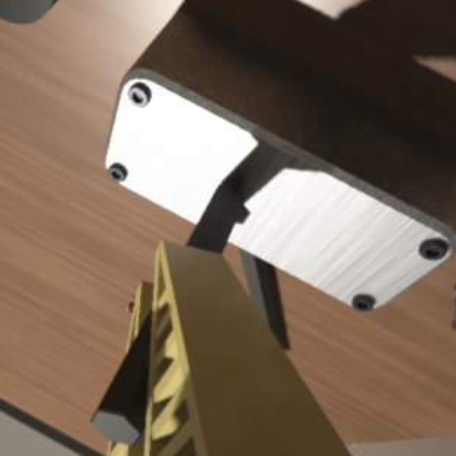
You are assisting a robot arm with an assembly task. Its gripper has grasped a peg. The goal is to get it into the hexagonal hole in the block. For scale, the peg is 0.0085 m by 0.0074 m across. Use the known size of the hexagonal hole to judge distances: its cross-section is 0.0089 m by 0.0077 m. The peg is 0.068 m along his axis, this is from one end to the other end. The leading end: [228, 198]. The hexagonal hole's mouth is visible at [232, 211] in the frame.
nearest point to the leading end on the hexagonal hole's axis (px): [230, 213]
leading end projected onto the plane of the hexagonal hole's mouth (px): [229, 195]
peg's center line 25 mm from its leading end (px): [199, 258]
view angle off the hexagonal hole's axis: 46°
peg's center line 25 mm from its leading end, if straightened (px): [189, 275]
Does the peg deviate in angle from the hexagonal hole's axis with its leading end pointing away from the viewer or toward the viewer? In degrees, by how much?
13° away
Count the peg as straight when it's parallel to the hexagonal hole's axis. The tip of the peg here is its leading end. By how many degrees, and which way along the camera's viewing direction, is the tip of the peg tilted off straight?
13° away from the camera
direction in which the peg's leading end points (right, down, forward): [0.36, -0.61, 0.70]
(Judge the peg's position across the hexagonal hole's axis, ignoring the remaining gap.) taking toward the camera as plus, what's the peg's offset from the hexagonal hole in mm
+4.5 mm
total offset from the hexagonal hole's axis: 5.0 mm
